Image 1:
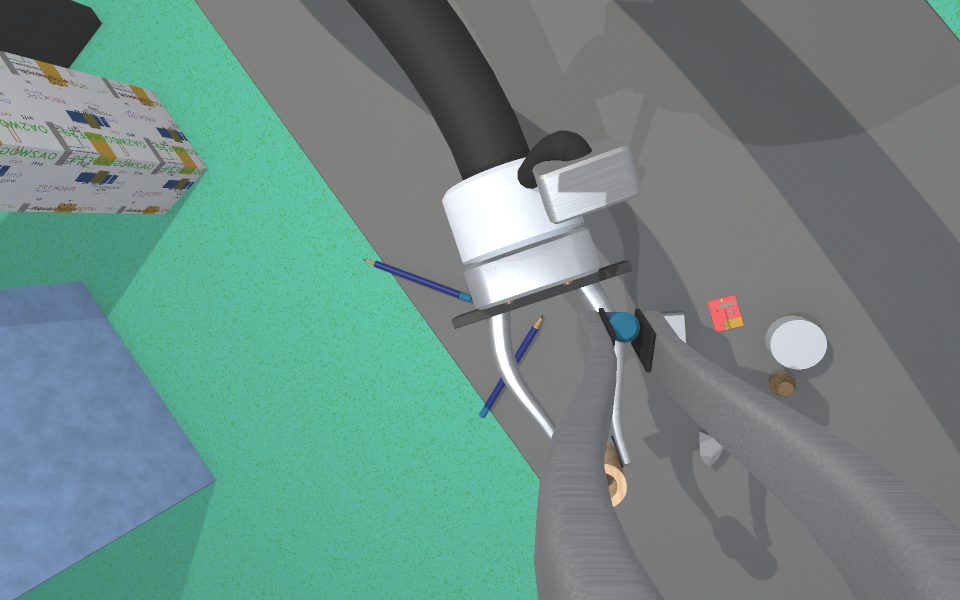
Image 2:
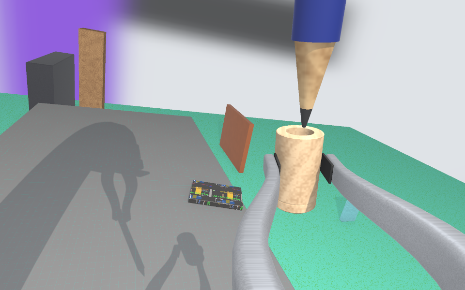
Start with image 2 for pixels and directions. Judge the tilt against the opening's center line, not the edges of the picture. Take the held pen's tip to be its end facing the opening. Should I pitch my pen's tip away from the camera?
No.
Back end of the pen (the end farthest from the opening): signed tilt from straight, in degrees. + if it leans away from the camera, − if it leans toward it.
-6°
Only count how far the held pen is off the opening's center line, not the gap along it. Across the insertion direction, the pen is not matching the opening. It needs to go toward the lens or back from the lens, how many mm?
Back from the lens, 98.1 mm.
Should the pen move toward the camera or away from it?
away
